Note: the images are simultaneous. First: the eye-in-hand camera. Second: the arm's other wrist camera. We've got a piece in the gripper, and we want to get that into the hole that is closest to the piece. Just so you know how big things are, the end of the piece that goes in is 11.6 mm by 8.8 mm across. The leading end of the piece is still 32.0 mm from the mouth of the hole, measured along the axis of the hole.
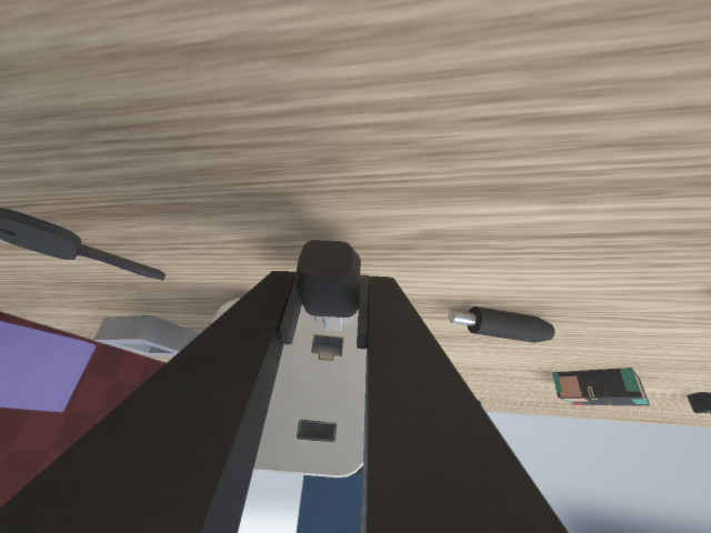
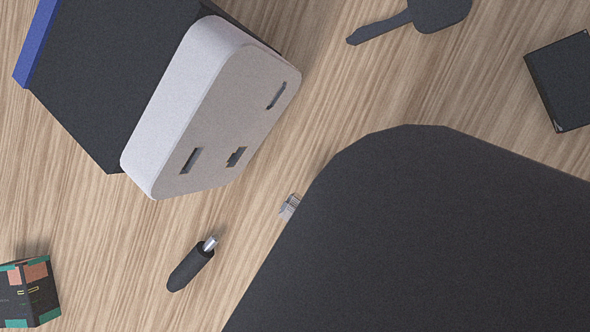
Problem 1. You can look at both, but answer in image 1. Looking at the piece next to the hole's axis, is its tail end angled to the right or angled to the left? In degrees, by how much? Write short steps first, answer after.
Tip at [334, 314]
30 mm back along its center line: [328, 271]
If it were straight, that would be at [342, 272]
The difference has a component of 13.7 px to the left
At about 4.25 px/mm, that's 13.7 / 4.25 = 3.2 mm
Its tail end leans asin(3.2 / 30) = 6° that way, so its tip points to the right
Answer: 6° left

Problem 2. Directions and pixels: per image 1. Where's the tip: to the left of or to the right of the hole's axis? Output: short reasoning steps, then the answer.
Tip at [334, 314], hole at [327, 345]
Gap along the axis ≈ 32.0 mm
Pushed straight in, it lands at [330, 340]
Its miss has a component of 2.7 px to the right
Scale that way ≈ 2.41 px/mm
Offset = 2.7 / 2.41 = 1.1 mm
Answer: right

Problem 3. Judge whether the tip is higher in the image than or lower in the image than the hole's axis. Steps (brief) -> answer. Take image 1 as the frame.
Tip at [334, 314], hole at [327, 345]
Gap along the axis ≈ 32.0 mm
Pushed straight in, it lands at [330, 340]
Its miss has a component of 4.9 px toward the top of the picture
Scale that way ≈ 2.41 px/mm
Offset = 4.9 / 2.41 = 2.0 mm
Answer: higher

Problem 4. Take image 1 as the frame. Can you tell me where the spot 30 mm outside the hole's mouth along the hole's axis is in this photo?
[331, 322]

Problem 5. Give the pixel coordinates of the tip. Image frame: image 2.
[286, 203]

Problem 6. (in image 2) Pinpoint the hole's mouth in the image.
[236, 157]

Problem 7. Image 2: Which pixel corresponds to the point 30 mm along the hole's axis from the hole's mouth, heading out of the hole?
[282, 199]

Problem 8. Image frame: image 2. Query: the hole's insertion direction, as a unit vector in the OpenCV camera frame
[-0.73, -0.63, 0.24]

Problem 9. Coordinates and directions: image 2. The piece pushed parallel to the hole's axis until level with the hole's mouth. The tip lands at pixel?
[237, 158]

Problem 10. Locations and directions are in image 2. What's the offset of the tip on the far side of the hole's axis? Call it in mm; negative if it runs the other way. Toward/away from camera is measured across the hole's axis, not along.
2.3
